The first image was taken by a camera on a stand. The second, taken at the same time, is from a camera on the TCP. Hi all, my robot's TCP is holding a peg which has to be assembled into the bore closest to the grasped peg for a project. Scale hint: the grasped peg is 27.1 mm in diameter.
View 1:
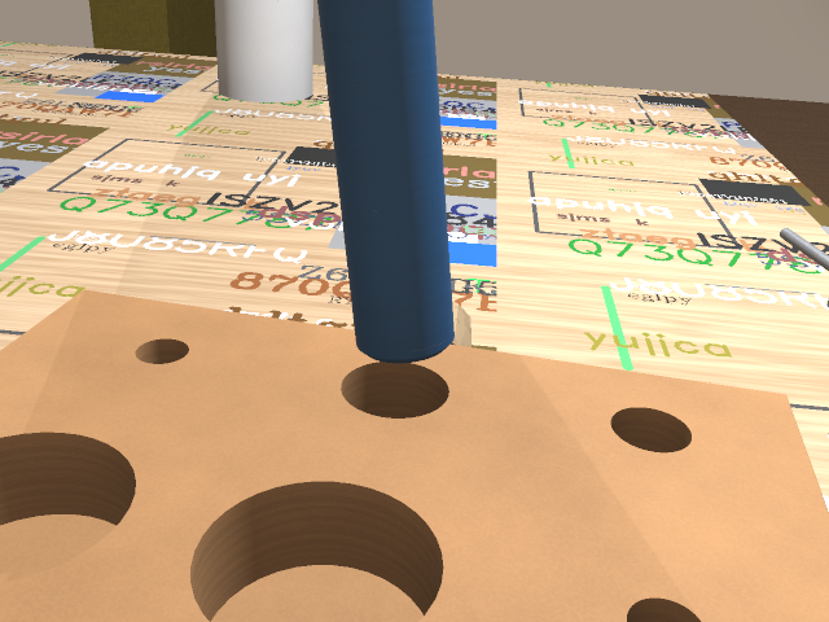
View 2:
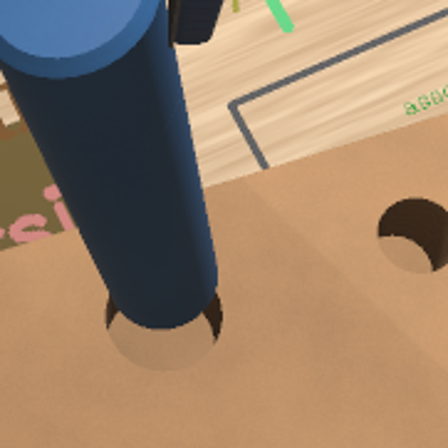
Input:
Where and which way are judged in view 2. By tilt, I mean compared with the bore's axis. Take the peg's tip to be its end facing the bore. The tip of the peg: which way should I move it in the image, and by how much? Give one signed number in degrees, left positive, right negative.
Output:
9°

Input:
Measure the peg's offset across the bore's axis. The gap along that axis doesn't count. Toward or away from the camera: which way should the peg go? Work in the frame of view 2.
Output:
Toward the camera

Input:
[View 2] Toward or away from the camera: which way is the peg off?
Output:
Away from the camera
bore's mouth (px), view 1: (395, 388)
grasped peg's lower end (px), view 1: (405, 345)
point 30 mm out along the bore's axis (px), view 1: (400, 289)
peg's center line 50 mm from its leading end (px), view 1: (389, 165)
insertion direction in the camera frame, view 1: [-0.06, 0.89, 0.44]
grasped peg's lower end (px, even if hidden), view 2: (163, 279)
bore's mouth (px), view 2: (163, 314)
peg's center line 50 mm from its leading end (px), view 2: (135, 194)
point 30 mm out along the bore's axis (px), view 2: (168, 272)
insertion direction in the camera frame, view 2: [0.05, 0.28, 0.96]
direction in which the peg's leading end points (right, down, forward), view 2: [0.20, 0.28, 0.94]
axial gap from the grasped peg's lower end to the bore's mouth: 11.0 mm
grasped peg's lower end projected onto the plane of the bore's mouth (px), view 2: (162, 295)
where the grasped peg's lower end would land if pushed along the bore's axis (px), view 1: (403, 379)
